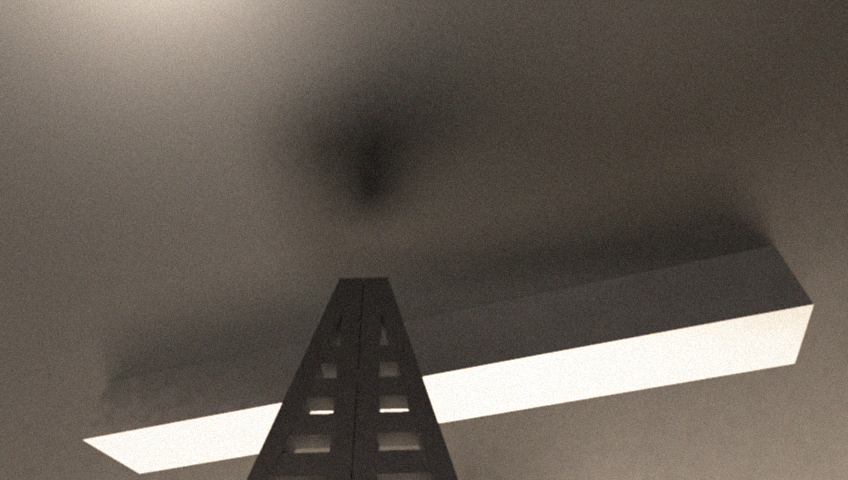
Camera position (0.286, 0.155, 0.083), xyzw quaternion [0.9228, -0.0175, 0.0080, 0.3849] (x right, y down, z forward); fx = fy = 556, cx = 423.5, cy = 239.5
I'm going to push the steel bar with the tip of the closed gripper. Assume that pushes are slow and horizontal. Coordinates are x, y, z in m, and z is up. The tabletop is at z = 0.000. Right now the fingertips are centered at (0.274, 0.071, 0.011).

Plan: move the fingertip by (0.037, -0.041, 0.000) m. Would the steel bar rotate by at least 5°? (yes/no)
yes

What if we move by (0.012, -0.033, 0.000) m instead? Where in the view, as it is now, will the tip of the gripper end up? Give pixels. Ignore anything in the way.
(430, 371)
